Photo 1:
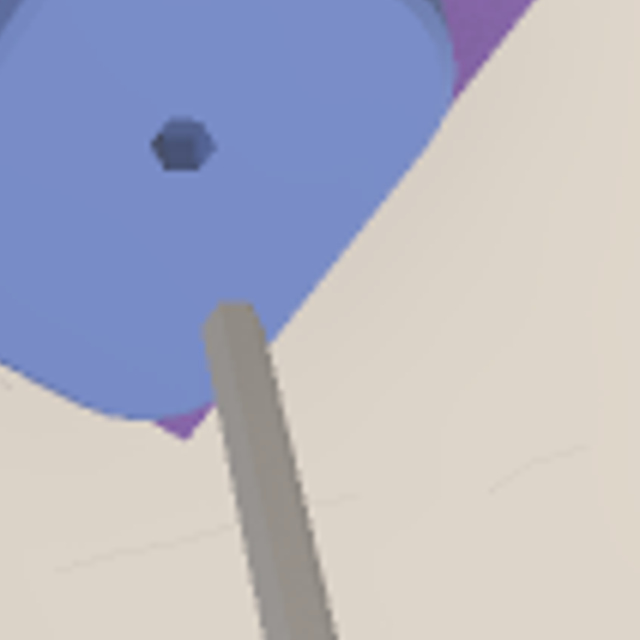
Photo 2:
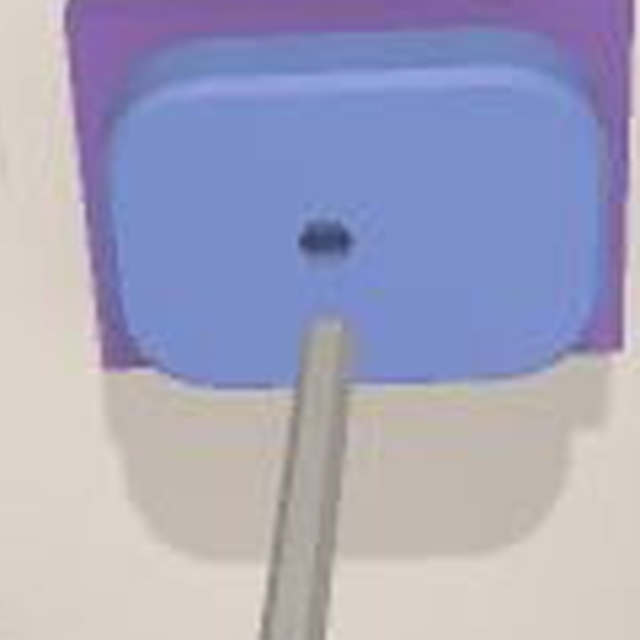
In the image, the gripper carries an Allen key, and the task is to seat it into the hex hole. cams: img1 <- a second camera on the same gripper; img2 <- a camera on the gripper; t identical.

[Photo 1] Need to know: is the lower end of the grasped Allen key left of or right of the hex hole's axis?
Right
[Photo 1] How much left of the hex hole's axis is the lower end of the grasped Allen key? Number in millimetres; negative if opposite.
-2.4
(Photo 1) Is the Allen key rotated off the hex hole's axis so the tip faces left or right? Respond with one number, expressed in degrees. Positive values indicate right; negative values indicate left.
-4
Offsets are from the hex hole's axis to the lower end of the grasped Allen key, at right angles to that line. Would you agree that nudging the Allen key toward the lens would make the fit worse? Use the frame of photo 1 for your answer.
No
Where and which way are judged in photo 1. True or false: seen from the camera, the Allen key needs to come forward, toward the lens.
True
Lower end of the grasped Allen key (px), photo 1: (232,324)
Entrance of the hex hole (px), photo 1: (183,145)
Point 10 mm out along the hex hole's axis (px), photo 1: (186,223)
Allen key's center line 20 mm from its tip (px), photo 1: (273,517)
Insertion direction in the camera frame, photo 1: [0.01, -0.56, 0.83]
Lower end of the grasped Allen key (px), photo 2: (329,338)
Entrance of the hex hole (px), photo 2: (325,242)
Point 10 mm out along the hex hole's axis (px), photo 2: (325,313)
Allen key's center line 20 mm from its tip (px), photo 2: (309,501)
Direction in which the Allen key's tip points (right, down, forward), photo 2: [0.10, -0.51, 0.86]
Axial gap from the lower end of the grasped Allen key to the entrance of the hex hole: 18.3 mm
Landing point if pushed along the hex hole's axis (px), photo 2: (328,205)
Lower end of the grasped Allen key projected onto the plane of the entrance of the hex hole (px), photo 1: (222,174)
